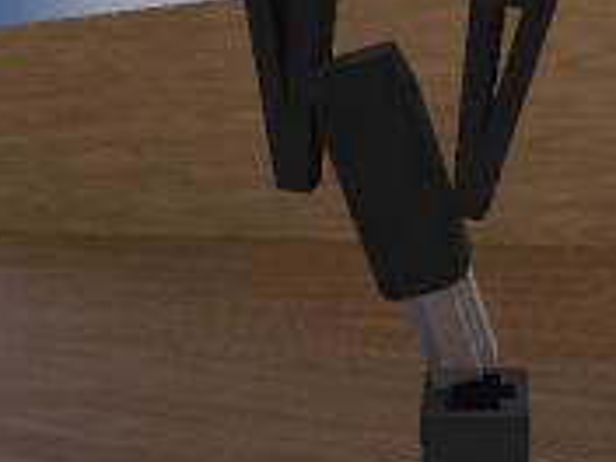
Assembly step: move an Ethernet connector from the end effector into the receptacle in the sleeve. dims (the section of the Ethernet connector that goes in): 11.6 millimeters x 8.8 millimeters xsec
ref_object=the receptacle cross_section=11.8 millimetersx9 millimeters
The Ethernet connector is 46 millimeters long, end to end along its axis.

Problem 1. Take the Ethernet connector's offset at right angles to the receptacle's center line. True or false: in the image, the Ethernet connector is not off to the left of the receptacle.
False
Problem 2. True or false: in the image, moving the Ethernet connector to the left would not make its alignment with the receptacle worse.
False
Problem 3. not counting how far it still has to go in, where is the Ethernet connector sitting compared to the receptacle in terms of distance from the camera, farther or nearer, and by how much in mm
farther, 3.3 mm
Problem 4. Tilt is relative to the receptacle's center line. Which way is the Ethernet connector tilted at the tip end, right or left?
Right
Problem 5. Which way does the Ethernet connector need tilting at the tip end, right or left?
Left
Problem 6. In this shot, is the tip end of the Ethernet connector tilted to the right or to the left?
It's tilted to the right.
